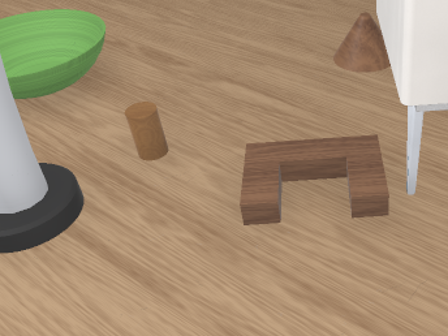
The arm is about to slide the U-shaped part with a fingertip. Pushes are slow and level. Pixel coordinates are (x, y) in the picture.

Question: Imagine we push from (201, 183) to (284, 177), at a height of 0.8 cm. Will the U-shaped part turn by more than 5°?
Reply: No

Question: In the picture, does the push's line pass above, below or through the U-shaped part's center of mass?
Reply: Through it

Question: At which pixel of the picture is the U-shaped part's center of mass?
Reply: (313, 172)

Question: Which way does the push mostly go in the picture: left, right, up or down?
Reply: right
